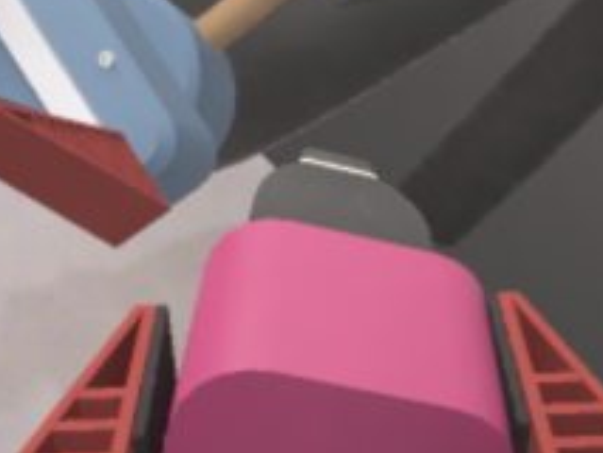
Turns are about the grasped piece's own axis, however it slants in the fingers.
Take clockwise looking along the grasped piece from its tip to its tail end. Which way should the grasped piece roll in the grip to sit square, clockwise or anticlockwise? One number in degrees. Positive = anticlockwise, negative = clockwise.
-16
